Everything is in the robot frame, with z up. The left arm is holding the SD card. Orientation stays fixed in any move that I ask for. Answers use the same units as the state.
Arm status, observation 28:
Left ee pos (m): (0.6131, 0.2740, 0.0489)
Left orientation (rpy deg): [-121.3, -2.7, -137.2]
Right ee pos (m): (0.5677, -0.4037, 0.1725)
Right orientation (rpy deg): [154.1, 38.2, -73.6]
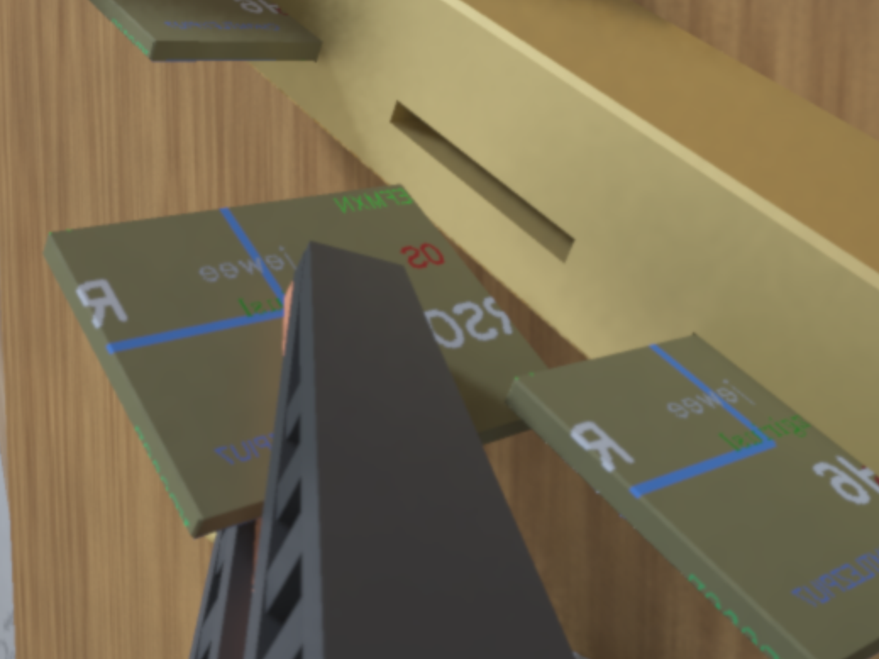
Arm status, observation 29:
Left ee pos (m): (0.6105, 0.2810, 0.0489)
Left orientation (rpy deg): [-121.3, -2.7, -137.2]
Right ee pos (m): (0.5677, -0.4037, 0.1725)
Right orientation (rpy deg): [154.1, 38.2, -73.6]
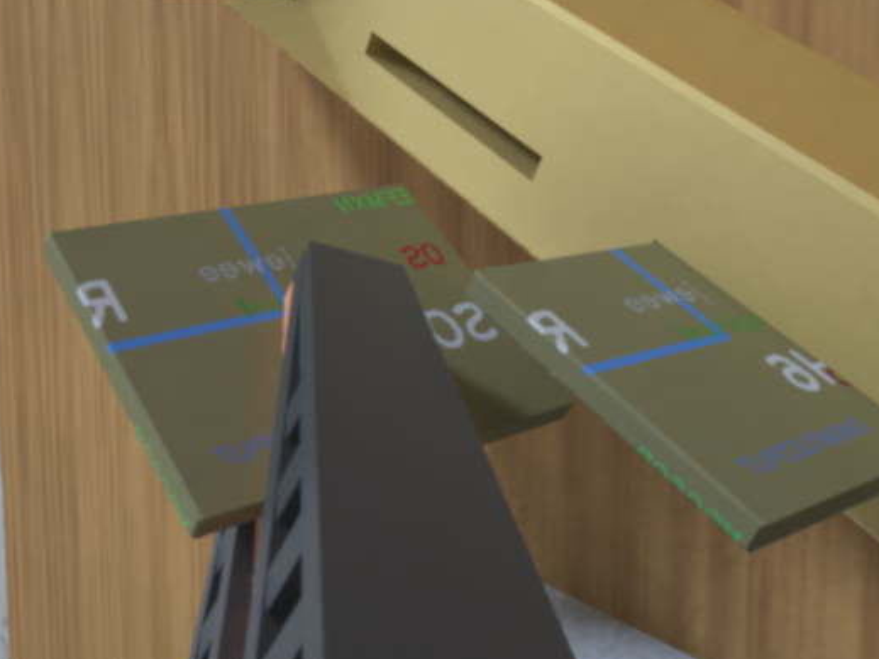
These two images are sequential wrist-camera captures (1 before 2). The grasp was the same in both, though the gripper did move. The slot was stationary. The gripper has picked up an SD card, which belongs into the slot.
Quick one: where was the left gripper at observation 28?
(0.6131, 0.2740, 0.0489)
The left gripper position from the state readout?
(0.6105, 0.2810, 0.0489)
